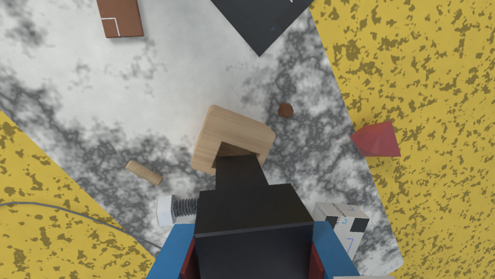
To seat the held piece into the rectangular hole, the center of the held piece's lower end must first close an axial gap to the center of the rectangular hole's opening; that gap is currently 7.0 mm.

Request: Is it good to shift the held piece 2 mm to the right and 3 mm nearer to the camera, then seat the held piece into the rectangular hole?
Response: No. Tilt the held piece's rear end 2 deg to the right, pivoting on its leading end. Turn it 24 deg clockwise, as seen from its rear end. Then make that move, and slide it straight in.

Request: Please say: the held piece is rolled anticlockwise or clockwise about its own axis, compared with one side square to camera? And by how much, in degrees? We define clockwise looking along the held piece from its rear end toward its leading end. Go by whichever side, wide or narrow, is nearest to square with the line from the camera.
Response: Clockwise, 8 deg

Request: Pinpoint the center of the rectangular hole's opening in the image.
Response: (236, 161)

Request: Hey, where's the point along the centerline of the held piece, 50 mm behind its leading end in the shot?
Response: (241, 195)

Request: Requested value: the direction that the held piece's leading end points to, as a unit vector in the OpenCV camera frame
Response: [-0.13, -0.31, 0.94]

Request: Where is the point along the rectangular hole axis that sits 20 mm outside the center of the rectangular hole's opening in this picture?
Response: (238, 169)

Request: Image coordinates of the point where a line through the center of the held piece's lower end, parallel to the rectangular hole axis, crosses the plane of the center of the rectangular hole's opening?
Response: (235, 164)

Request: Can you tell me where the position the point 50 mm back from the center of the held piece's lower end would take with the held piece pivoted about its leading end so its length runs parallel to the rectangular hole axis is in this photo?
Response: (243, 194)
